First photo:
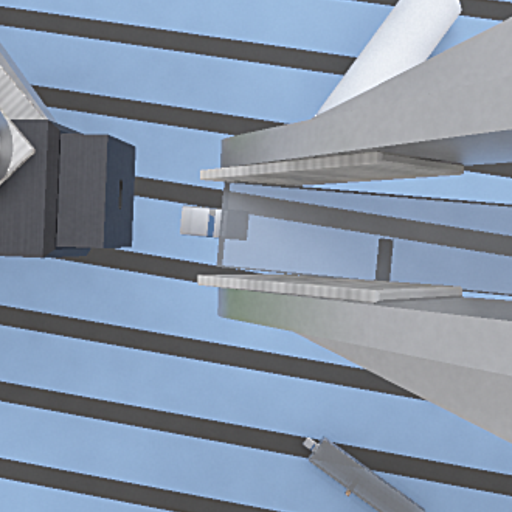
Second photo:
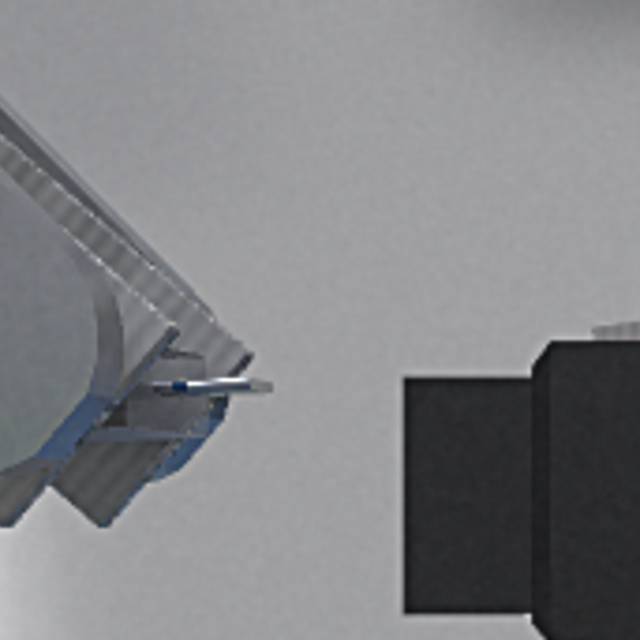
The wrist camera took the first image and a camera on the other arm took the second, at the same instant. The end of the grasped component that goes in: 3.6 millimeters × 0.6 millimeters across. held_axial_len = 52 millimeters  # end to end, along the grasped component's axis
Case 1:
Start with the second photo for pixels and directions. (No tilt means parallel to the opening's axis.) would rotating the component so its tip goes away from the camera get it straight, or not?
yes

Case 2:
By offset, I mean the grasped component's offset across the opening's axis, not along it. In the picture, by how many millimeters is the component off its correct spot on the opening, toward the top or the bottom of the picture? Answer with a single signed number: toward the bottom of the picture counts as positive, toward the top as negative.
-6 mm

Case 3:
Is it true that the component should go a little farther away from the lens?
No

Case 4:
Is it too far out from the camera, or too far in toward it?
Too far out from the camera, 4 mm.

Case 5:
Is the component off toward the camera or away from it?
away
